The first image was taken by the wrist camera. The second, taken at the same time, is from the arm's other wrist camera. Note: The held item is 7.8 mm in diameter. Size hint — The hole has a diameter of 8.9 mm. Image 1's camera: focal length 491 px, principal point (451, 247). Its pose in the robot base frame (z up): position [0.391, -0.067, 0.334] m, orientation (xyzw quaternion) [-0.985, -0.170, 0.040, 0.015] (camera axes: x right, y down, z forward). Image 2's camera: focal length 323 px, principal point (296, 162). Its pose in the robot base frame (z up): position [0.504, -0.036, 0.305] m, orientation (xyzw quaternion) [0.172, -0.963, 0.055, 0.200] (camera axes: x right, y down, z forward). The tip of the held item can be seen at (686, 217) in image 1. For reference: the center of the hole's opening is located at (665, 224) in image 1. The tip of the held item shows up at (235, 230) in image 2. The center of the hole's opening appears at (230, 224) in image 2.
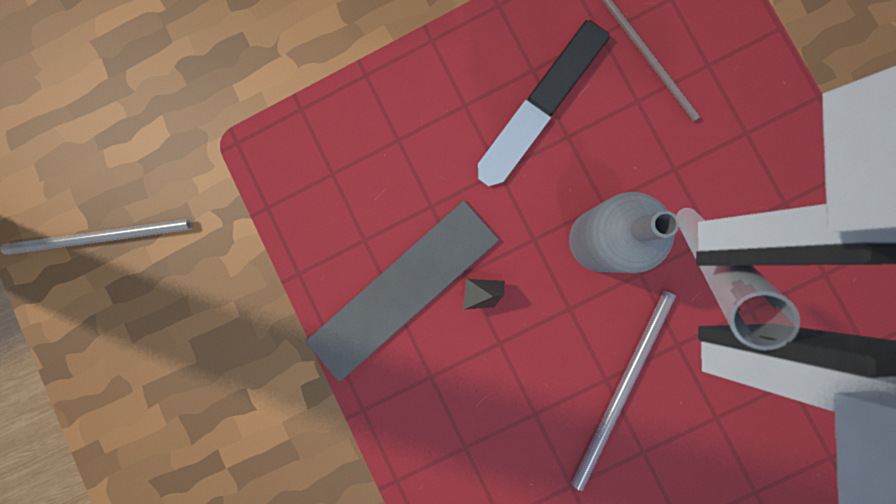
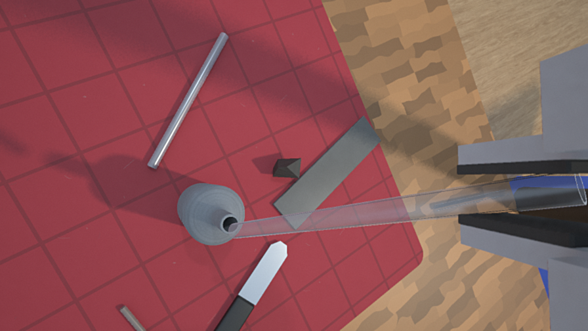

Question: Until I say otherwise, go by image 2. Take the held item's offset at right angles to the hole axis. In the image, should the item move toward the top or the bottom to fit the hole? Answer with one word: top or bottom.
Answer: top
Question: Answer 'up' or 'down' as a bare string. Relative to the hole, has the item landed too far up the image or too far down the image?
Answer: down
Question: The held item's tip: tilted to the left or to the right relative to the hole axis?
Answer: left
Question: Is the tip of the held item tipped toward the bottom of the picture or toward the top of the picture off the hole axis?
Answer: down
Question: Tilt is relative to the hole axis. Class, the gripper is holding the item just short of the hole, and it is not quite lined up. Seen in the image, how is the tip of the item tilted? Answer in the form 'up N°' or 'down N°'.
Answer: down 11°
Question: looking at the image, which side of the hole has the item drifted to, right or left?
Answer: left
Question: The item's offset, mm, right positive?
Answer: -1.6 mm
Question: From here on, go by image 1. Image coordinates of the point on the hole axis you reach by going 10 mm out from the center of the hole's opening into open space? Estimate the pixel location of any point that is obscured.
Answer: (674, 221)
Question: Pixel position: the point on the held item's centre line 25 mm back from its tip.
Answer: (692, 224)
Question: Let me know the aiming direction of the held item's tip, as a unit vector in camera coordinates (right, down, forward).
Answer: [0.37, -0.15, 0.92]
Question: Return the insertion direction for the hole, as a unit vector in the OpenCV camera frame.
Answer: [0.07, 0.04, 1.00]
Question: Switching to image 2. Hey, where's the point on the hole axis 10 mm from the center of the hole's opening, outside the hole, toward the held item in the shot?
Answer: (234, 226)
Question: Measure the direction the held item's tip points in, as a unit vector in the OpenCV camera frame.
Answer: [-0.65, 0.22, 0.72]
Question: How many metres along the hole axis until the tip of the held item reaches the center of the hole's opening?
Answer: 0.0185 m
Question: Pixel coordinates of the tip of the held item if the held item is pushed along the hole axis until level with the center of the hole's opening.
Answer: (227, 225)
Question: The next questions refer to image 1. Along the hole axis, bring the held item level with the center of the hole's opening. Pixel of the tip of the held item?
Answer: (669, 222)
